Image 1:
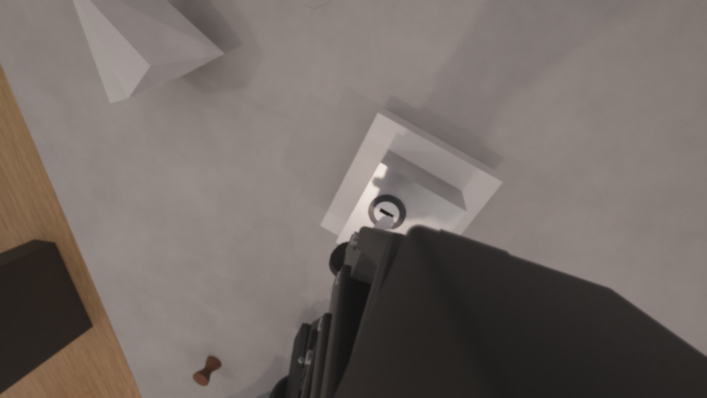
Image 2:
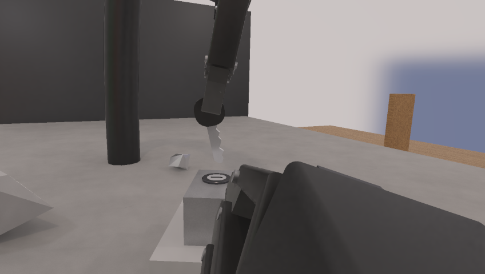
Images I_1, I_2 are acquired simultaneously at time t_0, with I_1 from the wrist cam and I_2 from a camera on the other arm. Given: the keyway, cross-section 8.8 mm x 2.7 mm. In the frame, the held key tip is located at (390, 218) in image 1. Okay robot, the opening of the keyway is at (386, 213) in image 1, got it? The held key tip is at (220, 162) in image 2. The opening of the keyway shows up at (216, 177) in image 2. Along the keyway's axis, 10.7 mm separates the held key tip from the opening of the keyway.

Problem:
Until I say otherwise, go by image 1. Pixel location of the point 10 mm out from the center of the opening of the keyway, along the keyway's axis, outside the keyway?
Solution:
(383, 221)
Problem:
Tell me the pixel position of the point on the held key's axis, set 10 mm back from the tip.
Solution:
(383, 228)
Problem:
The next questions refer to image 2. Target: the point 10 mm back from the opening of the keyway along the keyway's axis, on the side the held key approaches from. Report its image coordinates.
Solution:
(216, 164)
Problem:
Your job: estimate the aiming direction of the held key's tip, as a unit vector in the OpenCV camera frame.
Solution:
[0.17, 0.92, 0.36]
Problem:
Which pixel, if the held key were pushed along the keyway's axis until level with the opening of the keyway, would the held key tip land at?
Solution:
(220, 175)
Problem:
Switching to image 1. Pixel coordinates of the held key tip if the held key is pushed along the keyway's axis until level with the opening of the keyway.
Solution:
(393, 210)
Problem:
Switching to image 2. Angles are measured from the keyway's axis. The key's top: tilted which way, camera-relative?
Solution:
Toward the camera.
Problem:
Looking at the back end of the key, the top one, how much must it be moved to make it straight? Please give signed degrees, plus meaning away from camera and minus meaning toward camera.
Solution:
+10°
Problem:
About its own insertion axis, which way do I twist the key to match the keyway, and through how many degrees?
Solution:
Clockwise, through 8 degrees.
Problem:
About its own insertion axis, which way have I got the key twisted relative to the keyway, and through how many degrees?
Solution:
Counterclockwise, through 8 degrees.
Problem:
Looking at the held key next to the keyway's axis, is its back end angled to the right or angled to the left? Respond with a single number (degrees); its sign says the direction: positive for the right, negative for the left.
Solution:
-12
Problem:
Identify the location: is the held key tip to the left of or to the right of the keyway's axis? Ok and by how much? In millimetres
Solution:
right, 3 mm
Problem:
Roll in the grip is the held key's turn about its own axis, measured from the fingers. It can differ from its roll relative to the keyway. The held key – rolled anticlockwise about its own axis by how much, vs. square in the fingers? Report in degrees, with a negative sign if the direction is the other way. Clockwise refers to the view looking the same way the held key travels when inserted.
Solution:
-4
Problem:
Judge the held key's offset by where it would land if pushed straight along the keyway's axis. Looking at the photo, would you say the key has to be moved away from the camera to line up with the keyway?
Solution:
No
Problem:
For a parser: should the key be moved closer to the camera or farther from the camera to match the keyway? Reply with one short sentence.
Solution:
It should be moved closer to the camera.
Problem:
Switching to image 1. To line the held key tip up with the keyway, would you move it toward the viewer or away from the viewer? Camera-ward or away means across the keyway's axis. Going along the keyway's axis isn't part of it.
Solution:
away
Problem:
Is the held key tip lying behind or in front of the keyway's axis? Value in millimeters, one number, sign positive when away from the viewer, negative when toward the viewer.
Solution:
-3
